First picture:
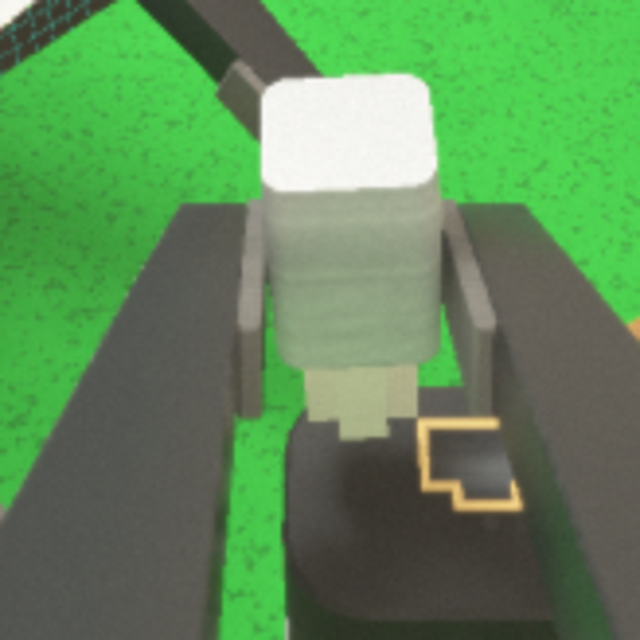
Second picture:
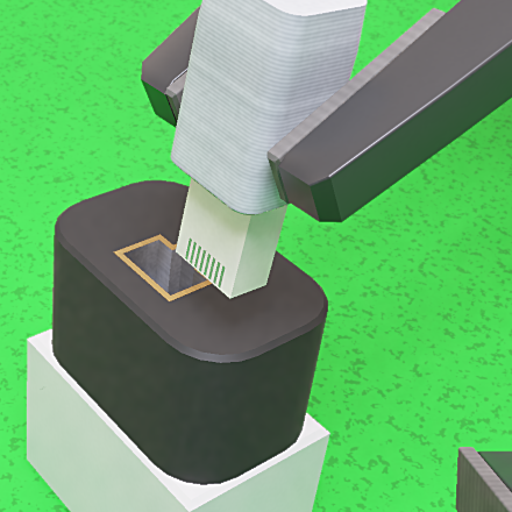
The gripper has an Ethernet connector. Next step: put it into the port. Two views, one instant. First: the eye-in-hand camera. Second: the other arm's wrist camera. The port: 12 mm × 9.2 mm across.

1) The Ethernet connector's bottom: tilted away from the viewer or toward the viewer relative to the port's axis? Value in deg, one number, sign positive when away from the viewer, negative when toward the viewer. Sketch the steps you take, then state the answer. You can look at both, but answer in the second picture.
If it were straight, the Ethernet connector would be seen about 53° from end-on
It's seen about 55° from end-on
Its back end leans 55 - 53 = 2° away from the viewer, so its bottom points toward the viewer
Answer: -2

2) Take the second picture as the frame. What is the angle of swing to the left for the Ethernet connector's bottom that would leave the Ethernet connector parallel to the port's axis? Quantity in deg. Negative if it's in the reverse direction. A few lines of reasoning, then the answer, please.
Bottom at (220, 269)
30 mm back along its center line: (267, 72)
If it were straight, that would be at (246, 72)
The difference has a component of 21.4 px to the right
At about 8.27 px/mm, that's 21.4 / 8.27 = 2.6 mm
Its back end leans asin(2.6 / 30) = 5° that way, so its bottom points to the left
Answer: -5

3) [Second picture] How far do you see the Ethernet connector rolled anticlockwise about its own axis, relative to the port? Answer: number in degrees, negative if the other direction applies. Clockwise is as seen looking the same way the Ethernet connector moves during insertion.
1

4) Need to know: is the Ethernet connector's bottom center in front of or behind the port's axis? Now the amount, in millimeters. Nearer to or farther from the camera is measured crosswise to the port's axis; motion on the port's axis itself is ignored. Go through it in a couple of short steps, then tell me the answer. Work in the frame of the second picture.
The second picture: bottom at (220, 269), port at (164, 266)
The first picture: bottom at (361, 392), port at (482, 454)
Let g be the gap along the axis, d the offset away from the second picture's camera, and s the offset to the right in the second picture
s ≈ 7.9 mm
In the second picture it looks 0.4 mm out along the axis: 0.8 g + 0.6 d - 0.02 s = 0.4
In the first picture it looks 4.4 mm out along the axis: 0.58 g - 0.44 d - 0.69 s = 4.4
Solving: g = 8.8 mm, d = -10.8 mm
Answer: 10.8 mm in front
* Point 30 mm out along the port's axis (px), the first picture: (498, 268)
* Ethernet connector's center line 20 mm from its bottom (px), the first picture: (355, 278)
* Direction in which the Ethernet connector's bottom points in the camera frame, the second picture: [-0.16, 0.82, 0.55]
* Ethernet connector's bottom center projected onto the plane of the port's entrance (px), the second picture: (213, 319)
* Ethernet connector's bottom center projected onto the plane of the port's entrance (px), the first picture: (361, 443)
